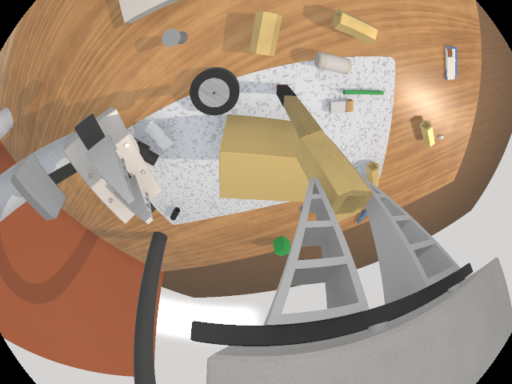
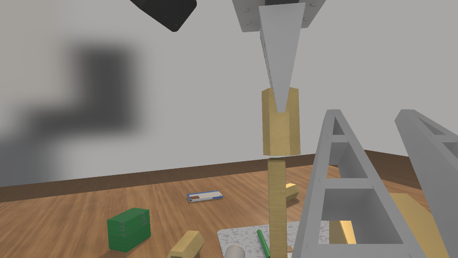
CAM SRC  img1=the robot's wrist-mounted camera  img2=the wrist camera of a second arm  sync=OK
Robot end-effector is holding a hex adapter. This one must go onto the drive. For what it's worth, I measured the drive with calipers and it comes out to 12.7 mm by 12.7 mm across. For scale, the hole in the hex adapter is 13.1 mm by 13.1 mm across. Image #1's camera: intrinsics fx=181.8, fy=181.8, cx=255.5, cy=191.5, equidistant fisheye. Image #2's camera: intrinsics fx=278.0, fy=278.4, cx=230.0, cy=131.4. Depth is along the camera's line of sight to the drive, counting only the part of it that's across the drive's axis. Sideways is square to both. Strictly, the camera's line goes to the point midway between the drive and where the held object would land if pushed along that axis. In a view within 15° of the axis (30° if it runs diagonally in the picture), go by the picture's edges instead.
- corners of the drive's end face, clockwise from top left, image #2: (268, 157), (282, 157), (284, 160), (269, 160)
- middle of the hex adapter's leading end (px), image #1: (314, 147)
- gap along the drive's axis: 3.0 mm
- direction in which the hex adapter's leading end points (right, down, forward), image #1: [-0.16, -0.72, 0.68]
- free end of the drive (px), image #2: (276, 158)
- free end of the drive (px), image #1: (314, 140)
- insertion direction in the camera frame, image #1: [-0.04, -0.73, 0.69]
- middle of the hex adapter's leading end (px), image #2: (281, 154)
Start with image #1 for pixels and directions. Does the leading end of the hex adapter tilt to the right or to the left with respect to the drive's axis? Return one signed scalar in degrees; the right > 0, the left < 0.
-5
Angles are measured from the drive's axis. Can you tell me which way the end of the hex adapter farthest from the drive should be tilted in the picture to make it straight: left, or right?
Left
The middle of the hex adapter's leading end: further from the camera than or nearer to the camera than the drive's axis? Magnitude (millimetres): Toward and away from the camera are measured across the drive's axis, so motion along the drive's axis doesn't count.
3.3 mm further
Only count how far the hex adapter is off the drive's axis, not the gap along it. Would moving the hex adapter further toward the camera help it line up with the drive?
Yes
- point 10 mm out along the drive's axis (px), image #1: (318, 148)
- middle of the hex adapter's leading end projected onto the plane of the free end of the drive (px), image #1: (312, 145)
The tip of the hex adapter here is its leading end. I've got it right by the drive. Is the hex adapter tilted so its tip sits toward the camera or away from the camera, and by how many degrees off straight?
Tip toward the camera, 4°
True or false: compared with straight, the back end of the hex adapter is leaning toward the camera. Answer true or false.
false
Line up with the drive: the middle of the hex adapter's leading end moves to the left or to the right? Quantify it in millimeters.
2.4 mm right
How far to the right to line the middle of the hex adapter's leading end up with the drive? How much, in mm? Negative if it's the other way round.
2.4
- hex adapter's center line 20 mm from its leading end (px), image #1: (327, 167)
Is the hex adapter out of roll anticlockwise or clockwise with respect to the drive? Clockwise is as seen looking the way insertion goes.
clockwise
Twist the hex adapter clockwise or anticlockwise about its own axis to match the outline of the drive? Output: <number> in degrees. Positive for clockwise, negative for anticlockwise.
-8
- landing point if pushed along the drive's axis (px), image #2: (281, 158)
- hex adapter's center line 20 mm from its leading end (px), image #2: (280, 127)
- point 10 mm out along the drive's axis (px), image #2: (275, 145)
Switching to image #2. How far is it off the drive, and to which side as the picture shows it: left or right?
4.0 mm to the right
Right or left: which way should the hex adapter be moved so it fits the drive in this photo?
left
